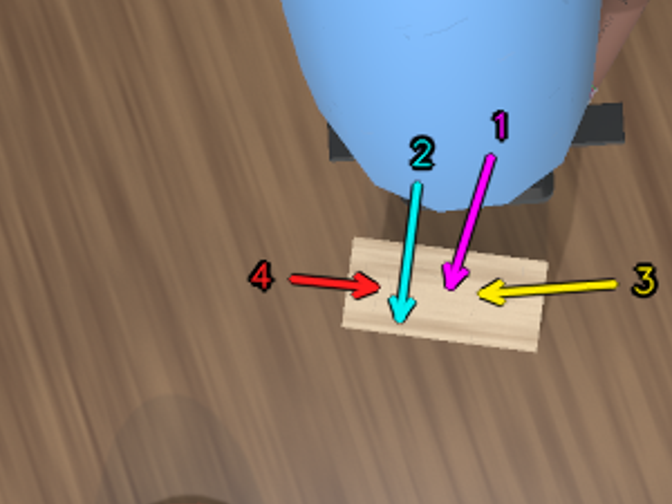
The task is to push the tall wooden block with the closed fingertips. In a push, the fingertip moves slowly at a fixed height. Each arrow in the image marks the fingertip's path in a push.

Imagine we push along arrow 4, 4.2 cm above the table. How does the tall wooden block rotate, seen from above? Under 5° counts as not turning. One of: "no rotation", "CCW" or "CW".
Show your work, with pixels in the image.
The push goes from (293, 279) to (374, 287).
In the image, it goes mostly right.
The center of mass is at (452, 295).
The push's line passes through the center of mass.
Pushing right, through the center of mass, slides it with almost no turn.
Answer: no rotation
